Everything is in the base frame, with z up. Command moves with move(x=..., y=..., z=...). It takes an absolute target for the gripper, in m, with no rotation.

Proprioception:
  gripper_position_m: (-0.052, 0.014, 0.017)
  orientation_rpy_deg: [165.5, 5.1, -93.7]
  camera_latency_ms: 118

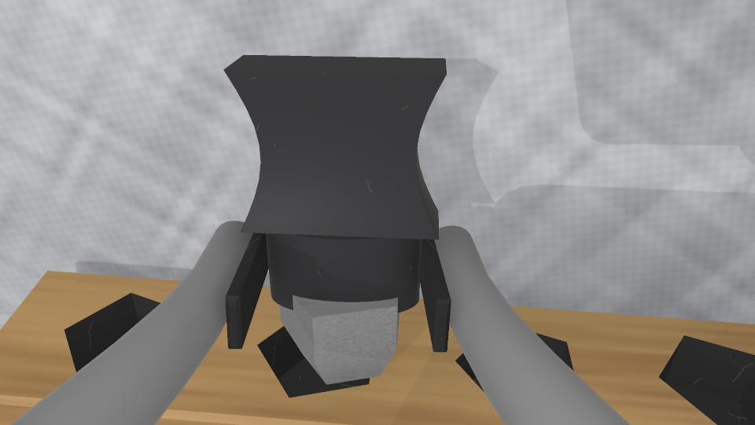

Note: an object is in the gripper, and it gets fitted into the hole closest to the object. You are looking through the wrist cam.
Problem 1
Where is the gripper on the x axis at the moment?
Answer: -0.052
